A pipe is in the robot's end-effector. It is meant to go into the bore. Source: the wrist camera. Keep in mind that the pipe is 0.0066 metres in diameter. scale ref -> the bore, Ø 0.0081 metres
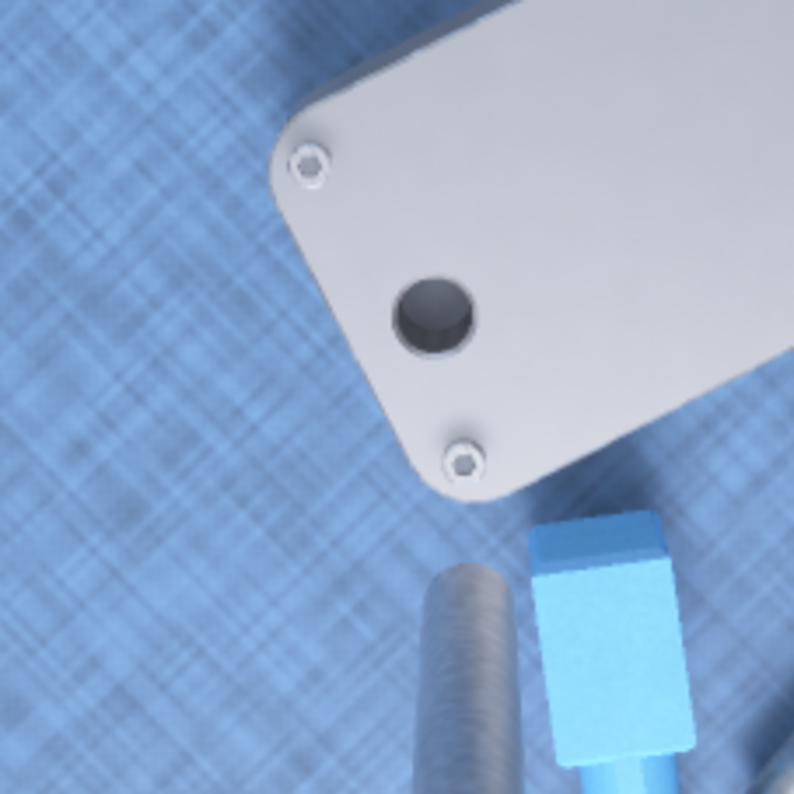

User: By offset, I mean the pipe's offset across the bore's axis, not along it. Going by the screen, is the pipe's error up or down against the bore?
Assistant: The error is down on the screen.
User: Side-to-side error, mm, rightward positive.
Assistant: 4 mm
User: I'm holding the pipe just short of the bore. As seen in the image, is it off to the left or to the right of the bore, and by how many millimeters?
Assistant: To the right, 4 mm
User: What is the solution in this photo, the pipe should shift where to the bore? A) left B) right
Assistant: A
